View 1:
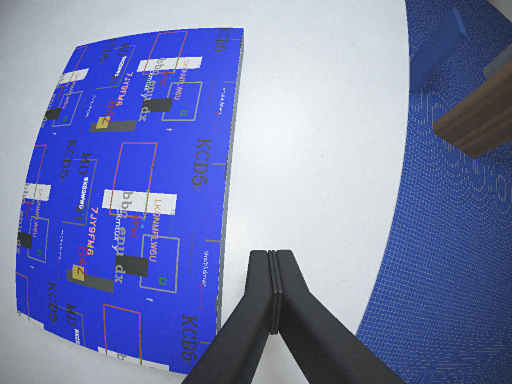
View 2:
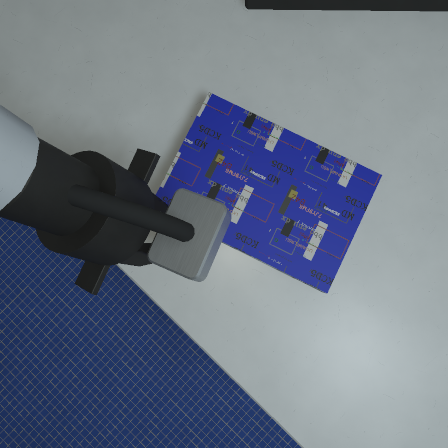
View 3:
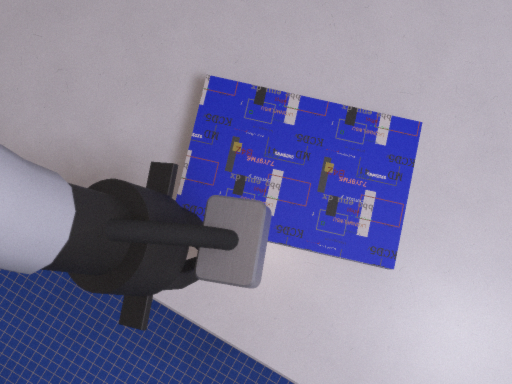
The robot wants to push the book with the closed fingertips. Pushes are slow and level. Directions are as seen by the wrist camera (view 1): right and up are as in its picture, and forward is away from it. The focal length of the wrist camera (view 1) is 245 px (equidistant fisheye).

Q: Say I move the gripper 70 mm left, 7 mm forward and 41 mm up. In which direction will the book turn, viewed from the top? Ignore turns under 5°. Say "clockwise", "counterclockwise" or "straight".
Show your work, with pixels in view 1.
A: The push goes from [270, 271] to [134, 184].
In view 1, it goes mostly left.
The center of mass is at [112, 172]. Projected to the push's height, it's at [108, 169].
The push's line passes through the center of mass.
Pushing left, through the center of mass, slides it with almost no turn.
Answer: straight

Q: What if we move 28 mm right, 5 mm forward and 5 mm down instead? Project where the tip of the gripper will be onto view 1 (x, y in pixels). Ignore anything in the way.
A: [324, 275]

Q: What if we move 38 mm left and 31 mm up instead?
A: [188, 204]

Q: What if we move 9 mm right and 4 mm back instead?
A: [290, 273]

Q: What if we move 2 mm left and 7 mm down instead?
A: [266, 285]
